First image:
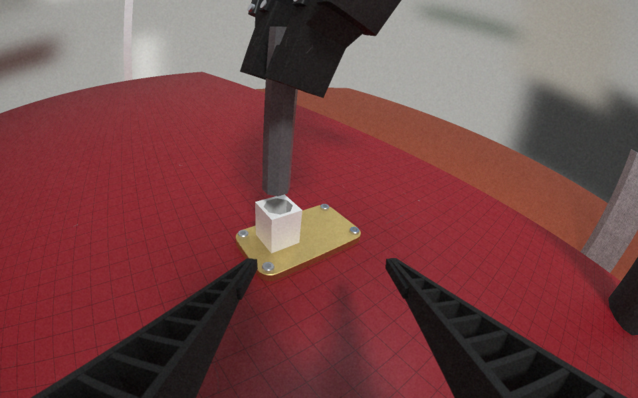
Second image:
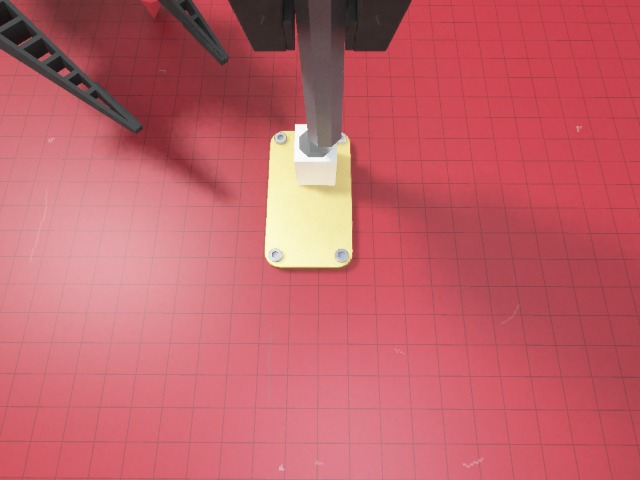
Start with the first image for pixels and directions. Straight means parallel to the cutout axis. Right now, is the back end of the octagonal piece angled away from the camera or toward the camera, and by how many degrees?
Toward the camera, 2 degrees

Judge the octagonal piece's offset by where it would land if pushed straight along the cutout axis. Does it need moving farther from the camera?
No.

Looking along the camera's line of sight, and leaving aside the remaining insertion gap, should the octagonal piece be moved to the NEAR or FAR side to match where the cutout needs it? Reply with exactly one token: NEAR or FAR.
NEAR

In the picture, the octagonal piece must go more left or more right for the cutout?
More right
